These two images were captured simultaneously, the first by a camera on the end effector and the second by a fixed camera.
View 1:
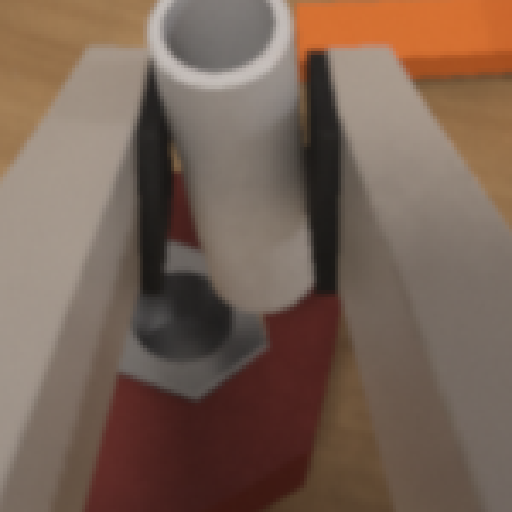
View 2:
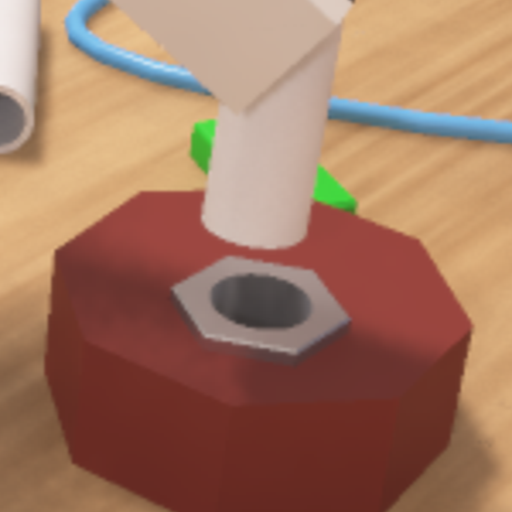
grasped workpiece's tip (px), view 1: (262, 264)
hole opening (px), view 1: (182, 316)
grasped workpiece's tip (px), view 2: (253, 224)
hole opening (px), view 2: (261, 301)
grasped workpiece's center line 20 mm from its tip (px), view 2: (275, 93)
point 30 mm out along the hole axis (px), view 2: (286, 124)
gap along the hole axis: 19.6 mm
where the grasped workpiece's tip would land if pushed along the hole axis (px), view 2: (237, 339)
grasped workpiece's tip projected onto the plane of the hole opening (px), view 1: (260, 316)
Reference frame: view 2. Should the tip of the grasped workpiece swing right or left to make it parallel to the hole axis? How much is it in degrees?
right, 1°
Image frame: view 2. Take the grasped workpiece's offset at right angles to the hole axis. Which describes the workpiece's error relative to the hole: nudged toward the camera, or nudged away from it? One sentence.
It's nudged toward the camera.
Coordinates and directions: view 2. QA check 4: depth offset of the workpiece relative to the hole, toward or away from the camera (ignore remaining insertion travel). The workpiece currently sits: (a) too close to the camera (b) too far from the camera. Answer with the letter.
a
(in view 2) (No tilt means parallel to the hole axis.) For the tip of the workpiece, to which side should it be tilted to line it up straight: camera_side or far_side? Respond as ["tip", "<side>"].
["tip", "far_side"]
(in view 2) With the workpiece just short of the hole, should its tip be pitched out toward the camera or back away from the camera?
Back away from the camera
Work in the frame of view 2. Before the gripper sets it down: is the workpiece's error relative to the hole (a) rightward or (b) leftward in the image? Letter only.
b
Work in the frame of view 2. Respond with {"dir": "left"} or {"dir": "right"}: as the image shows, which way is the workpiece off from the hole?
{"dir": "left"}
